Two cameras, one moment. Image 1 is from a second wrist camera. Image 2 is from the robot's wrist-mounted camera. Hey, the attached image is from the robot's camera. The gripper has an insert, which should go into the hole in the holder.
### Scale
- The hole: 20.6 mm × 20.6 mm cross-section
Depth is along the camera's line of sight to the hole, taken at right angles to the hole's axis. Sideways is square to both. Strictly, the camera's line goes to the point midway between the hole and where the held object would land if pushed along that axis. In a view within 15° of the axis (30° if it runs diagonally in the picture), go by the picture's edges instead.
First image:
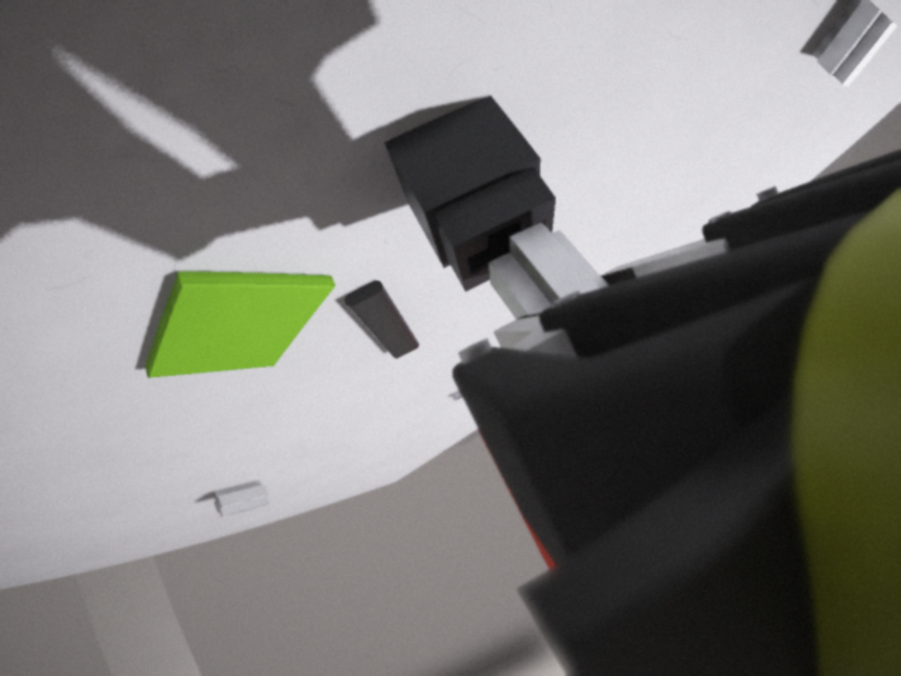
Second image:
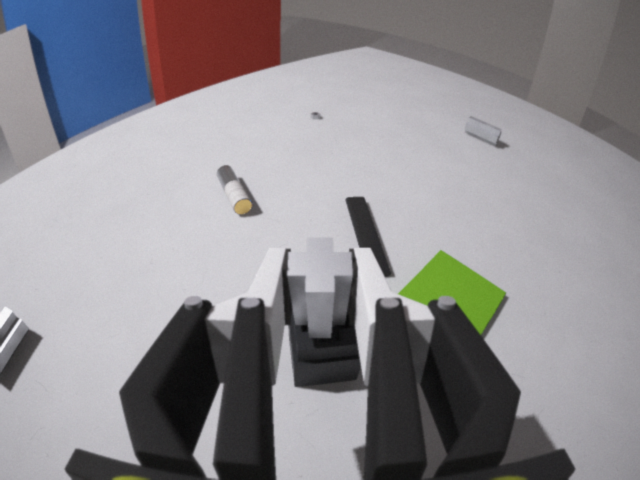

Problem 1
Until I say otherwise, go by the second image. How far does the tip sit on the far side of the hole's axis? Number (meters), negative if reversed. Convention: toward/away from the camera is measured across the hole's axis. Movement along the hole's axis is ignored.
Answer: -0.0006

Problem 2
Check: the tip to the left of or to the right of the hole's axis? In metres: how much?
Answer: left, 0.0027 m

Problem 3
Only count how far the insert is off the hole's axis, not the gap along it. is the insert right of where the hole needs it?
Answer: no

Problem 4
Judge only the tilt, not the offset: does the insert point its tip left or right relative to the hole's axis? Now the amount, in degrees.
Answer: right, 2.0°

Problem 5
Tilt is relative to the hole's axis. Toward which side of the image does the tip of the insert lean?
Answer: Right

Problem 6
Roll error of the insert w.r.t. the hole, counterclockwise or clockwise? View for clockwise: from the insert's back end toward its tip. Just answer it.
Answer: clockwise

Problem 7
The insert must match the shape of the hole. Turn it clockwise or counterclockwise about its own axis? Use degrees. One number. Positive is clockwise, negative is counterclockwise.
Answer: -7.9

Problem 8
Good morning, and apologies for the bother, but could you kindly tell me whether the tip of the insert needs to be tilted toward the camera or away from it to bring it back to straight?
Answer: Toward

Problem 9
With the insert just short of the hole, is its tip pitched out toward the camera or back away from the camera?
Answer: Back away from the camera

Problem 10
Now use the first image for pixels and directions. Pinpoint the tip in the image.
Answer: [524, 256]

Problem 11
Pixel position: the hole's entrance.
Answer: [507, 248]

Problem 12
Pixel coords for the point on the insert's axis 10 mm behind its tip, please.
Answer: [547, 284]

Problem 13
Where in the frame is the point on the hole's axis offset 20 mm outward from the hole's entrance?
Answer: [547, 314]

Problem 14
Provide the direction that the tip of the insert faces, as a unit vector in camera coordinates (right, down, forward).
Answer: [-0.47, -0.75, 0.47]

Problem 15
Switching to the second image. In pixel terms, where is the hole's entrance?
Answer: [325, 319]

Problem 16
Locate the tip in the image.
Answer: [319, 315]

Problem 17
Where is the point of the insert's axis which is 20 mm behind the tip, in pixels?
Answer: [319, 293]

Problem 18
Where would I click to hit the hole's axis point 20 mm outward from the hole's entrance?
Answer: [329, 291]

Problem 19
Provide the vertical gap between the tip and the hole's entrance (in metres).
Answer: 0.0040 m

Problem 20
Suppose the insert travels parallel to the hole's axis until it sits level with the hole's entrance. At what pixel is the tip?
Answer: [319, 320]

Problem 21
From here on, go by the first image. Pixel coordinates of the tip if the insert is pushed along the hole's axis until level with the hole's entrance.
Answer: [516, 244]

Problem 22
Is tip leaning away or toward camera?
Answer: away

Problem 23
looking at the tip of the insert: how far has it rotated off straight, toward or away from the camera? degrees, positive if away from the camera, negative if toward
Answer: +8.2°
